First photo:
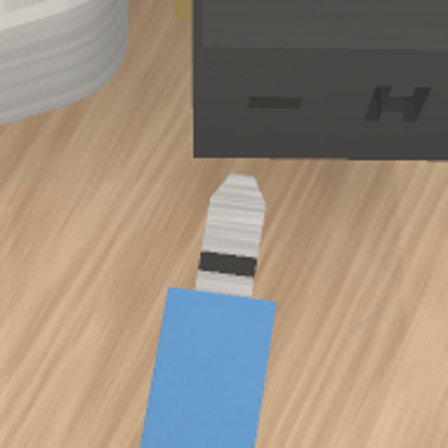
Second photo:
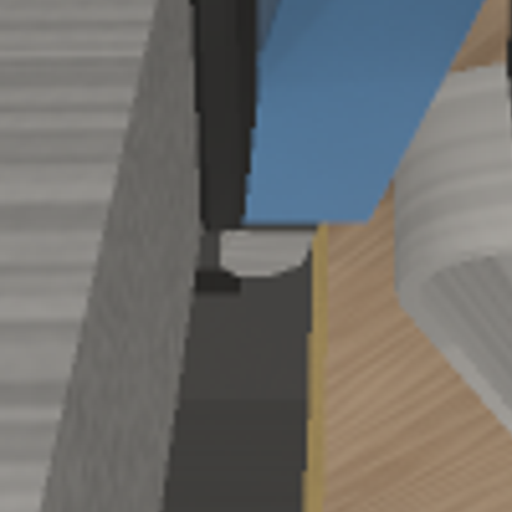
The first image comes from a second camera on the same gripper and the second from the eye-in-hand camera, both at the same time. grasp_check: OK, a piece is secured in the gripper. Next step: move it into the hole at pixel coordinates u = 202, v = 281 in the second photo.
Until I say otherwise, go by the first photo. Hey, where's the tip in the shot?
(242, 176)

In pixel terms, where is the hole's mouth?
(275, 102)

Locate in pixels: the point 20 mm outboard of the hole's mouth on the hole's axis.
(279, 246)

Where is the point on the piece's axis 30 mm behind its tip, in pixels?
(204, 410)

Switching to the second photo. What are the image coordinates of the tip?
(252, 270)

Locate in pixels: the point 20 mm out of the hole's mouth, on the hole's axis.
(194, 189)

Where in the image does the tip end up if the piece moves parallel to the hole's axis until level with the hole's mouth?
(254, 325)

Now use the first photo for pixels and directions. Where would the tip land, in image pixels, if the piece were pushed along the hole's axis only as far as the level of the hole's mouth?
(240, 82)

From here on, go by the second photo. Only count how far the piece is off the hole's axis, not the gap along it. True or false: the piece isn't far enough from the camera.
True

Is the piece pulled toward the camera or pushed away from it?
pulled

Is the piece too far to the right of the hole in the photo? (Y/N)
Y

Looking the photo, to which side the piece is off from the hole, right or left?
Right

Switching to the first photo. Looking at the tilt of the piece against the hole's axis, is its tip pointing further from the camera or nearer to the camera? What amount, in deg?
further, 1°
